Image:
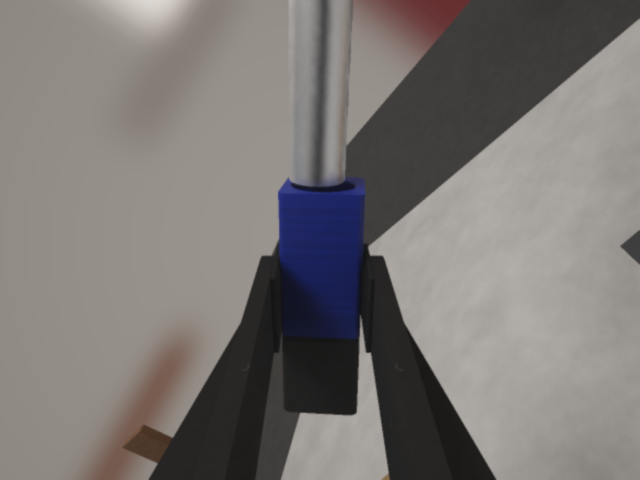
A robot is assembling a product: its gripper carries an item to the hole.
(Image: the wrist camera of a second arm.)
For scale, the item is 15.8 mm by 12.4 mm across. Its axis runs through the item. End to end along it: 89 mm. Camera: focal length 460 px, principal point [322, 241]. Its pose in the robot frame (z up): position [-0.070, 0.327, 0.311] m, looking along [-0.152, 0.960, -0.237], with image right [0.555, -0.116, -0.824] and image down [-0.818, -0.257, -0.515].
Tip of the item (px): [316, 182]
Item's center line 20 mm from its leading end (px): [318, 109]
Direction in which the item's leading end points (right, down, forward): [-0.03, 0.92, 0.40]
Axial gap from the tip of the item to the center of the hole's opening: 1 mm
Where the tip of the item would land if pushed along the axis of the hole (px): [316, 184]
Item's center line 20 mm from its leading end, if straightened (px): [317, 109]
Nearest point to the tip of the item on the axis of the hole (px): [324, 182]
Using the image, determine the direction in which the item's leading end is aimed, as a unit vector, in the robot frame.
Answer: [-0.82, 0.15, -0.54]
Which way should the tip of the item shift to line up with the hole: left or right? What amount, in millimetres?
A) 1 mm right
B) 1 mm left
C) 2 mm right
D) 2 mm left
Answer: C
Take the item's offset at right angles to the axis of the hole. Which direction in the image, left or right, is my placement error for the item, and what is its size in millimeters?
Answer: Left, 2 mm
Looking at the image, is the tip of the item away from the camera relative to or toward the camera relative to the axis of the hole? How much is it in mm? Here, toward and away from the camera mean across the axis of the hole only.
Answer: 0 mm
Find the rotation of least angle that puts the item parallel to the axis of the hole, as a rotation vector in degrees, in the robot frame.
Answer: [-2, -1, 3]
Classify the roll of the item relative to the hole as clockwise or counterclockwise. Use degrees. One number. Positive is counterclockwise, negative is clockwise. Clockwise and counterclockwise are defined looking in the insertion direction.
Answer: 8.8
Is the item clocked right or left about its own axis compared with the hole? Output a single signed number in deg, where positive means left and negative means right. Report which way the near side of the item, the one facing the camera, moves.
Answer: -8.8
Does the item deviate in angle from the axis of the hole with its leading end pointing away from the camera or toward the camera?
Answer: Away
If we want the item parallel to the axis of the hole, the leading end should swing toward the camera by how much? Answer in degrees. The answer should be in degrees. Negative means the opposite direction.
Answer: 4.1
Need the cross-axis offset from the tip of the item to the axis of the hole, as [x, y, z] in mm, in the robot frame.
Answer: [1.1, -0.5, -1.7]
